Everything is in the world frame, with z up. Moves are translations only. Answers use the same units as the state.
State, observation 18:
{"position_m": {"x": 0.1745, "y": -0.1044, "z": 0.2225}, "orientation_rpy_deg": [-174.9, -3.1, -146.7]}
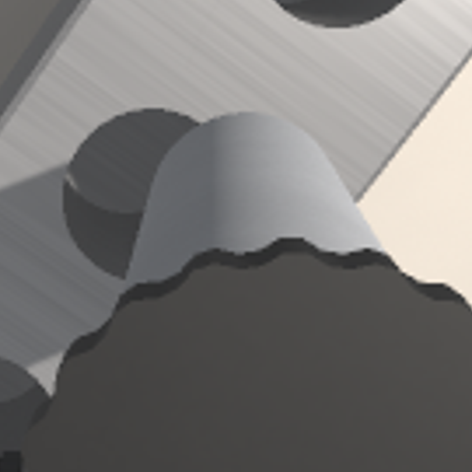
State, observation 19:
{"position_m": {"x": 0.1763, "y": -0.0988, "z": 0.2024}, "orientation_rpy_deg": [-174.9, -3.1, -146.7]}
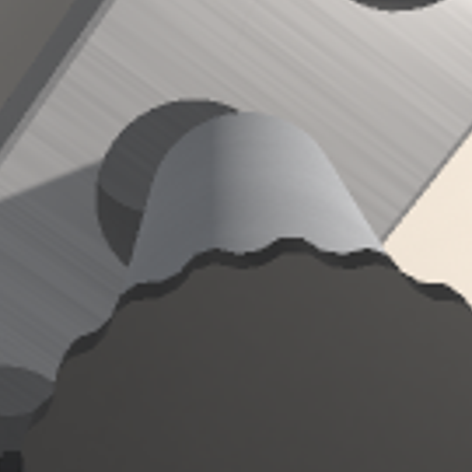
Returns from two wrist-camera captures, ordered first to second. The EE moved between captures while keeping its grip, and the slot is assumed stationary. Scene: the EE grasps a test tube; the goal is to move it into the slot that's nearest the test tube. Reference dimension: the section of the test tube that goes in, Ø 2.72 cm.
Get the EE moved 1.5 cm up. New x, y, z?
{"x": 0.1763, "y": -0.0988, "z": 0.2174}
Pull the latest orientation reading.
[-174.9, -3.1, -146.7]
